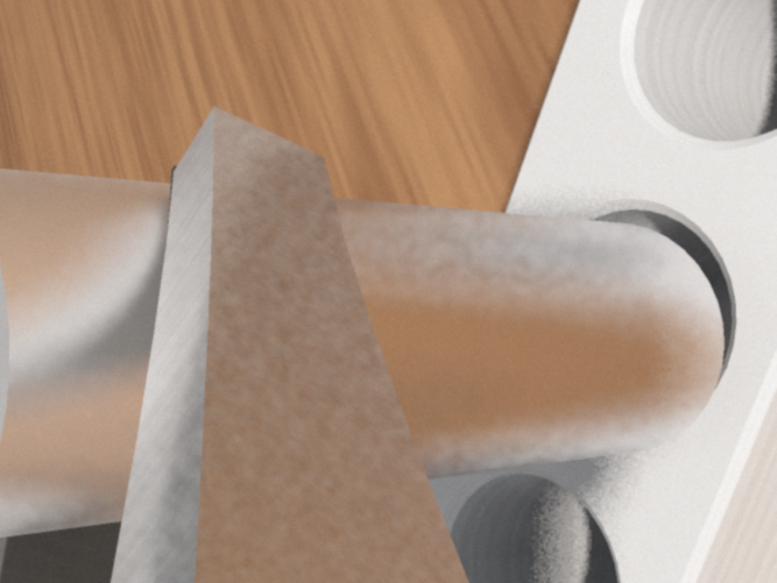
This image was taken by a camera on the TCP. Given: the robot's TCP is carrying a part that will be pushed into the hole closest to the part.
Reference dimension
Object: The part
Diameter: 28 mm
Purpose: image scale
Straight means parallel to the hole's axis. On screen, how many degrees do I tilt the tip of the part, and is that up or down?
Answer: 3°, down
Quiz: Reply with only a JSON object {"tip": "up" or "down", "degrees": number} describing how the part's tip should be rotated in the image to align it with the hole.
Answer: {"tip": "down", "degrees": 3}
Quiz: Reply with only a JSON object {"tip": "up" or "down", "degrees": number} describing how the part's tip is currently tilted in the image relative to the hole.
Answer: {"tip": "up", "degrees": 3}
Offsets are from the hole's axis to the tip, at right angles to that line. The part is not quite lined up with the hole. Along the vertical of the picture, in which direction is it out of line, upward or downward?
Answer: Downward
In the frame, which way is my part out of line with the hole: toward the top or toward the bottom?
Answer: bottom
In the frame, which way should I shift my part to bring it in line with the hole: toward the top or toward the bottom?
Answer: top
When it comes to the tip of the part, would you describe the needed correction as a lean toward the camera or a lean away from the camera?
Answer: Toward
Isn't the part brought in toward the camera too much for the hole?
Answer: Yes
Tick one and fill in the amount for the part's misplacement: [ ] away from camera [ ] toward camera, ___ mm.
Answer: Toward camera, 4.1 mm
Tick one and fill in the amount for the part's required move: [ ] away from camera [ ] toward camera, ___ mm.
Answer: Away from camera, 4.1 mm
